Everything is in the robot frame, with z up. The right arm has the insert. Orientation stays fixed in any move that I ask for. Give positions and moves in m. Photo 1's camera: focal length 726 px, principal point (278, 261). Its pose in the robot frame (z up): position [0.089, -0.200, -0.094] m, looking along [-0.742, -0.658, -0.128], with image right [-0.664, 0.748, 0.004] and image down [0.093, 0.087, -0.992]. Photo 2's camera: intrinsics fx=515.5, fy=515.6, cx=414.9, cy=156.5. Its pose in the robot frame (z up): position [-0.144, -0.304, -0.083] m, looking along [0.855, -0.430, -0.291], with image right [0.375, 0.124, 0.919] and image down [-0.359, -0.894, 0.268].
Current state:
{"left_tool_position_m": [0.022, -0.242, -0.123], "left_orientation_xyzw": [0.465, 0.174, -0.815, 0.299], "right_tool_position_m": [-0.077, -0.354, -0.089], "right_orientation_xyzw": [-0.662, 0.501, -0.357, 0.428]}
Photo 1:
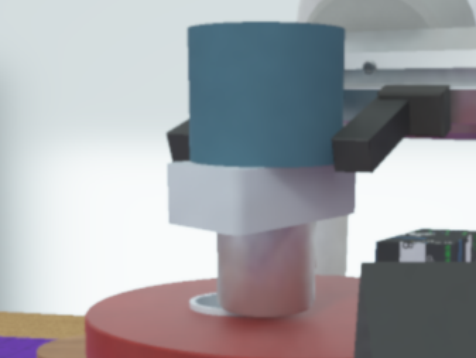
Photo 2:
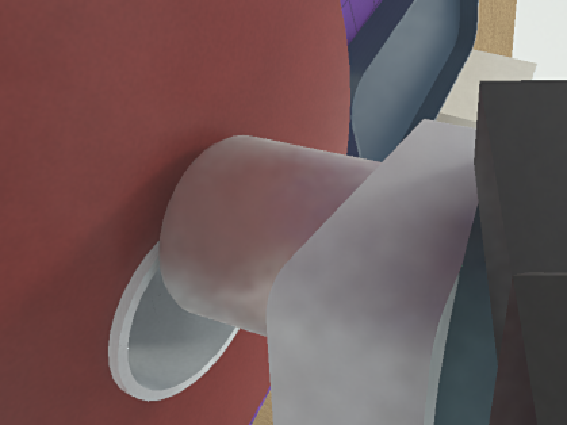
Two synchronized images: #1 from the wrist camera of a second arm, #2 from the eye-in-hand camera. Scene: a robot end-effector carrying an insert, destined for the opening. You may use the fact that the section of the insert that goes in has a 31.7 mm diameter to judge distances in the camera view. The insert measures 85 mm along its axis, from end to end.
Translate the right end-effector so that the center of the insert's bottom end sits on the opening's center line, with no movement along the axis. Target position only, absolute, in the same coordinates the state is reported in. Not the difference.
[-0.082, -0.370, -0.089]
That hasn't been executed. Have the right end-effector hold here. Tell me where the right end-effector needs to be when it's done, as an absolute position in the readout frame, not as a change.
[-0.077, -0.354, -0.089]
